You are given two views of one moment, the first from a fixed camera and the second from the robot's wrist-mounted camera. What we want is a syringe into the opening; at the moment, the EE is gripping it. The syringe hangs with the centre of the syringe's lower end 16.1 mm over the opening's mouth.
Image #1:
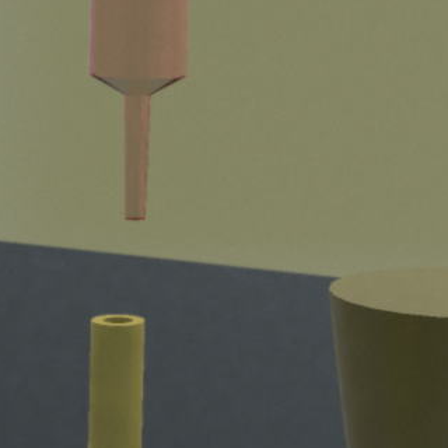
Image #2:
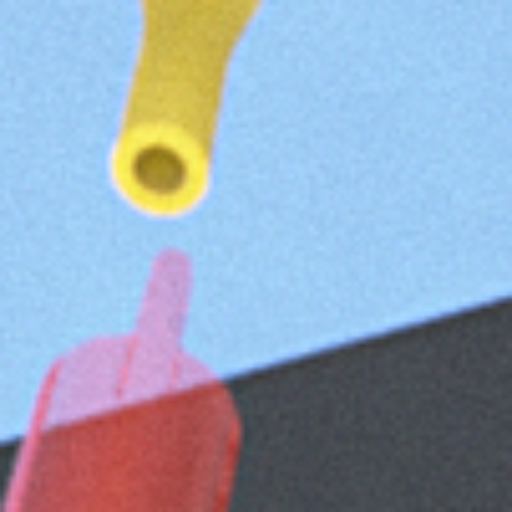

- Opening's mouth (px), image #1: [117, 320]
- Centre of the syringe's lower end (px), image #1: [134, 218]
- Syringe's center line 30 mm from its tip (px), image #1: [138, 22]
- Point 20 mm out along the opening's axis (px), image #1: [121, 191]
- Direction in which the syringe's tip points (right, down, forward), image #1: [-0.03, 1.00, 0.07]
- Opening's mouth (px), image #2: [159, 170]
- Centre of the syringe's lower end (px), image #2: [173, 267]
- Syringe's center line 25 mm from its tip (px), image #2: [132, 447]
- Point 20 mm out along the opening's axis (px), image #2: [132, 299]
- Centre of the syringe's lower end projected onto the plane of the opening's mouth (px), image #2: [193, 165]
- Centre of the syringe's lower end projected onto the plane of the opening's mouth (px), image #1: [132, 322]

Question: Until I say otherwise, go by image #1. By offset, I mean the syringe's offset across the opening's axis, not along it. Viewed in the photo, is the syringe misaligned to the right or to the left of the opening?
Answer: Right

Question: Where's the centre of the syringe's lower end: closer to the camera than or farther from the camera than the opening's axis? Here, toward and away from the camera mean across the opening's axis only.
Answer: Closer

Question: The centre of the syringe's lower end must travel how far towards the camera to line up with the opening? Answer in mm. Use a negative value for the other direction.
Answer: -1.9

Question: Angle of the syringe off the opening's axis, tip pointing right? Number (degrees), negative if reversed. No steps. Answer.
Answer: 0

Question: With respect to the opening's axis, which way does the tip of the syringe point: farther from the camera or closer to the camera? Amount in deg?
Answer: Closer, 1 degree

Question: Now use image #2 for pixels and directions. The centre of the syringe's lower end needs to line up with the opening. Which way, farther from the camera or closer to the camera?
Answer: Farther

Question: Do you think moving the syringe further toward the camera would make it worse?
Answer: Yes
